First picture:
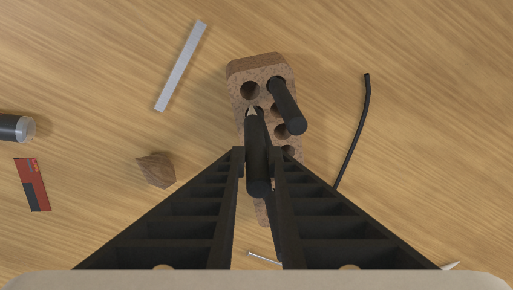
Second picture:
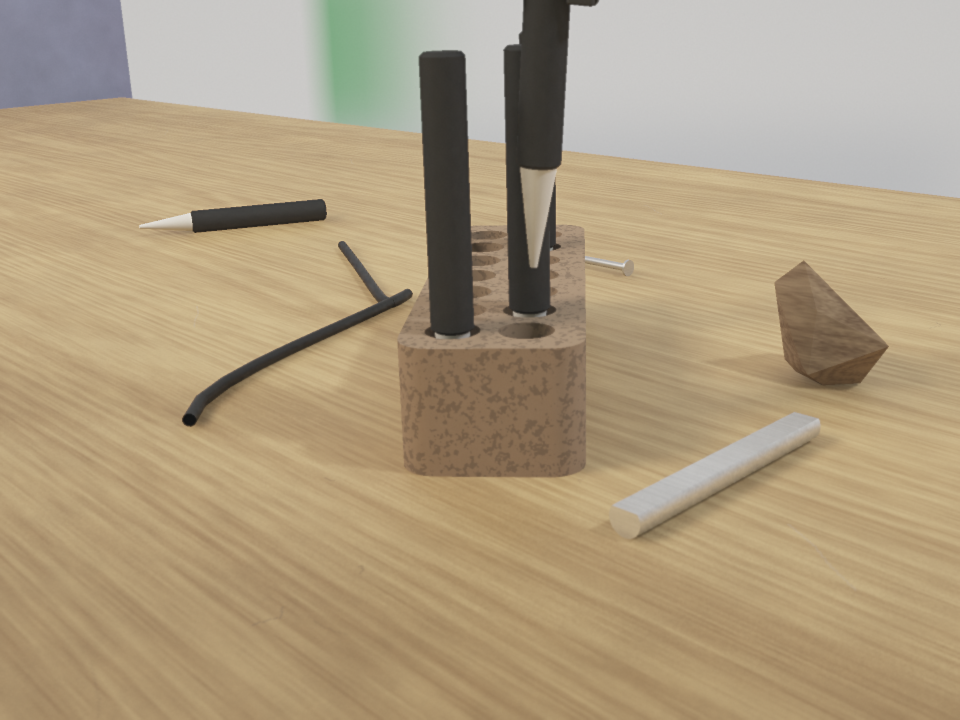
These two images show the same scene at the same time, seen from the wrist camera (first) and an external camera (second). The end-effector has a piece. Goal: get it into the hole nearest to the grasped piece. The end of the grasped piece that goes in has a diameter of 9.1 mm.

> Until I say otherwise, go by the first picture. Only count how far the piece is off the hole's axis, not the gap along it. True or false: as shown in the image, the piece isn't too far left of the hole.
False
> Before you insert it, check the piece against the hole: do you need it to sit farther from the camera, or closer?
Closer
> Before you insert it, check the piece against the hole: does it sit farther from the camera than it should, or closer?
Farther
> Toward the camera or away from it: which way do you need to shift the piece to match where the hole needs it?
Toward
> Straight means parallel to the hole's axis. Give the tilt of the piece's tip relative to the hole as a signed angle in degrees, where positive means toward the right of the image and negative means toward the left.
+4°
